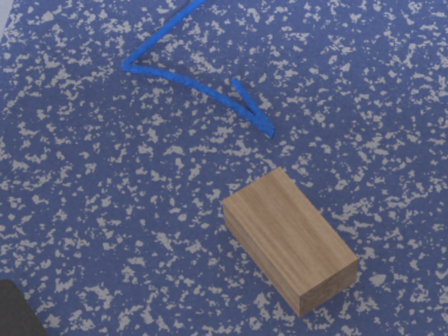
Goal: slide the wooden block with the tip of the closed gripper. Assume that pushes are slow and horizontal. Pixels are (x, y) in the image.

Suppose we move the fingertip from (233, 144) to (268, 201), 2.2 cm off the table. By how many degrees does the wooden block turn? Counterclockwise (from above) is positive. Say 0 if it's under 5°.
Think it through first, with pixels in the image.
In the image, it goes mostly down.
The center of mass is at (289, 241). Projected to the push's height, it's at (289, 236).
The push's line passes through the center of mass.
Pushing down, through the center of mass, slides it with almost no turn.
Answer: 0
